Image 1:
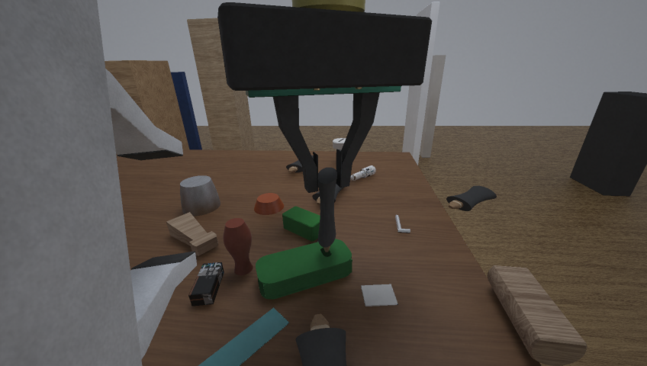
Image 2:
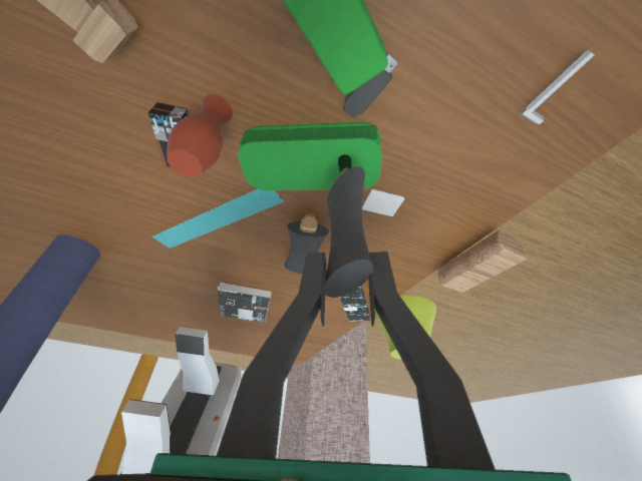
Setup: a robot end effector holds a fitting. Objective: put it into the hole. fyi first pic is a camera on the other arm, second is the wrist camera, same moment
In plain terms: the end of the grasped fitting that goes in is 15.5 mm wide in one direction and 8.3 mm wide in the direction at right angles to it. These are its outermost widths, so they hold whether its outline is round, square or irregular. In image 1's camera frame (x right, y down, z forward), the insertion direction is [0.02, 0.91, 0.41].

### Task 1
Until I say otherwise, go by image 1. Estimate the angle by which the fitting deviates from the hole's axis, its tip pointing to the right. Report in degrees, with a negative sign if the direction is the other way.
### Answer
-1
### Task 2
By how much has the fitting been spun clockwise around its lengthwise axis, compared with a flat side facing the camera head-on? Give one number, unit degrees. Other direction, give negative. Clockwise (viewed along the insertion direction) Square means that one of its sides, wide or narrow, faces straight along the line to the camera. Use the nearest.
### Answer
6
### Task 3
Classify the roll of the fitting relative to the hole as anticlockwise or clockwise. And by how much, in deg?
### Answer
clockwise, 28°
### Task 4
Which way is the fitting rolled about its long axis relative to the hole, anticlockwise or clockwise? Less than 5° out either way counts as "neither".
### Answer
clockwise
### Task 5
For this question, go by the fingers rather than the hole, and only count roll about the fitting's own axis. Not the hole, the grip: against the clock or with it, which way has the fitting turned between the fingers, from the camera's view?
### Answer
with
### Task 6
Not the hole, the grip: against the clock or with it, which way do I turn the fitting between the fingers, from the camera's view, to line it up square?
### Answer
against
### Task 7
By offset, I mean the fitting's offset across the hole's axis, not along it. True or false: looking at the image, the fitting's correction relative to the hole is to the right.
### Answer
False
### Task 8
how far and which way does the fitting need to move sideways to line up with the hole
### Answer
1 mm left
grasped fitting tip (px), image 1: [326, 250]
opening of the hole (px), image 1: [325, 251]
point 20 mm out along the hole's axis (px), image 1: [325, 236]
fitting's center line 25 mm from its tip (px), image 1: [327, 230]
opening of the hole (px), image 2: [344, 164]
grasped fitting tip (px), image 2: [345, 171]
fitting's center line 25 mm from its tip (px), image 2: [345, 196]
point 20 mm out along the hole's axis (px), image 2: [344, 183]
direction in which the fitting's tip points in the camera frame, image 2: [0.04, -0.79, 0.62]
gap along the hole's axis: 4 mm
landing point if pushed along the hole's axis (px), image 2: [345, 167]
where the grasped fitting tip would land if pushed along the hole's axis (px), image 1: [327, 253]
